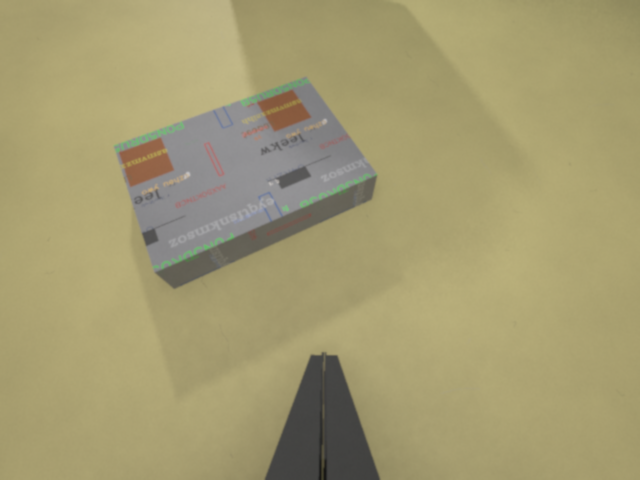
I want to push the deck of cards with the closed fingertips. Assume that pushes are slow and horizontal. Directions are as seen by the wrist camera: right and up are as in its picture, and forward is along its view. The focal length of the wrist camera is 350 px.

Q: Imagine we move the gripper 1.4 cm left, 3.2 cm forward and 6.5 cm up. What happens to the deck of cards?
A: It slides, and turns counterclockwise by about 15° (seen from above).

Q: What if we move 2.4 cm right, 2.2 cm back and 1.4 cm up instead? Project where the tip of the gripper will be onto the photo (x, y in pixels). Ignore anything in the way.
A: (413, 346)
